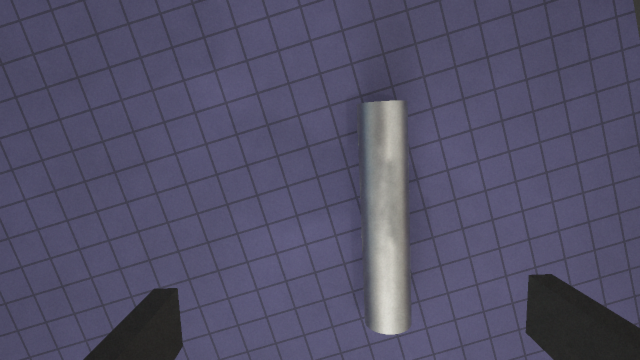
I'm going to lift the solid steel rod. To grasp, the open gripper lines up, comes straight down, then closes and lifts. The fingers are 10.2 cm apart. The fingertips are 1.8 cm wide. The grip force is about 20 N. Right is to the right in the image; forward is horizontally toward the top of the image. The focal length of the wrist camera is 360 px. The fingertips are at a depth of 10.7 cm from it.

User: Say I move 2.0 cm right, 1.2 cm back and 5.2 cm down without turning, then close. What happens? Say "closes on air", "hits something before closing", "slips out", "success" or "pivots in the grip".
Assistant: success

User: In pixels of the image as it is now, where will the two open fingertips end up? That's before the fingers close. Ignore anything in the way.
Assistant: (270, 279) and (498, 270)

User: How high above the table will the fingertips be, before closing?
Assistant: 0.7 cm
